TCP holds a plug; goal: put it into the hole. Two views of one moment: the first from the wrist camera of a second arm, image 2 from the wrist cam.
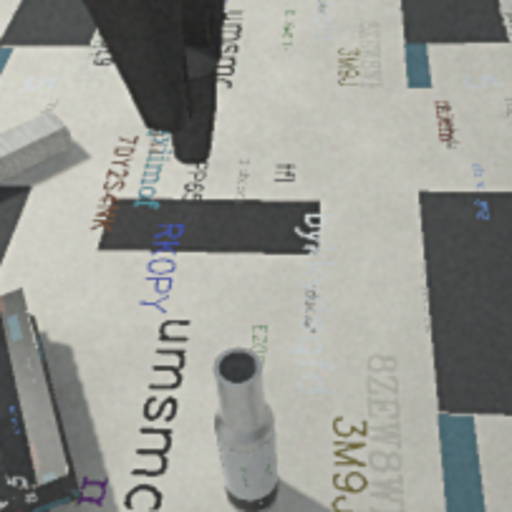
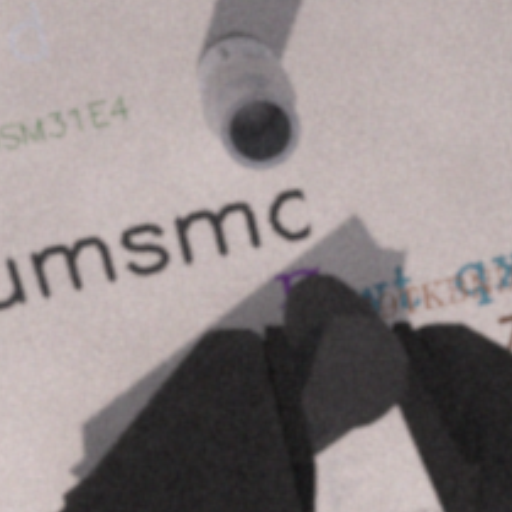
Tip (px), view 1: (192, 152)
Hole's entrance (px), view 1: (237, 367)
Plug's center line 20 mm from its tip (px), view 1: (189, 79)
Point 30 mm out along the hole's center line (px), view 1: (230, 307)
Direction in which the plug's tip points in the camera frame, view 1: [-0.03, 0.64, 0.77]
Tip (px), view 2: (319, 308)
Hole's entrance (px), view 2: (260, 131)
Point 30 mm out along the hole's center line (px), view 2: (274, 164)
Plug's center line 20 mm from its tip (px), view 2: (342, 359)
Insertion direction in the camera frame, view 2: [-0.02, -0.37, 0.93]
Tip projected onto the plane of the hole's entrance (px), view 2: (263, 155)
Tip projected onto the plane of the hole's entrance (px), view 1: (222, 365)

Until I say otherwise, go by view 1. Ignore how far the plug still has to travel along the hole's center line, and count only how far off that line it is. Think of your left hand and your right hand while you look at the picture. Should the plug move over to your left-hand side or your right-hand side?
It should move over to the right-hand side.

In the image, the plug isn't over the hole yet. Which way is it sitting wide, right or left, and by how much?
Left, 4.7 mm

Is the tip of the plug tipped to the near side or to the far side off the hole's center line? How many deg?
Far side, 1.8°

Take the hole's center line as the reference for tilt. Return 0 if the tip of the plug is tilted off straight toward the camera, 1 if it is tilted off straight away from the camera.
1

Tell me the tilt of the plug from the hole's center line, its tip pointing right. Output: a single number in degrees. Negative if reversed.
-5.0

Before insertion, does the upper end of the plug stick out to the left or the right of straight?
right

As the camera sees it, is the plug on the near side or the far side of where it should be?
the far side

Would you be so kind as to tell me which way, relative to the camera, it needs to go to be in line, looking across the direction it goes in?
Toward the camera

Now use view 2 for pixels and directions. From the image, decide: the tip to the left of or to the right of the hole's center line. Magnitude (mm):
Right, 0.7 mm

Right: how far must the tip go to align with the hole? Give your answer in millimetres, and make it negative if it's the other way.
-0.7

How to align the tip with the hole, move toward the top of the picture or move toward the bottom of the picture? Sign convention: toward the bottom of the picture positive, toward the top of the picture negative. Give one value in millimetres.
-4.8
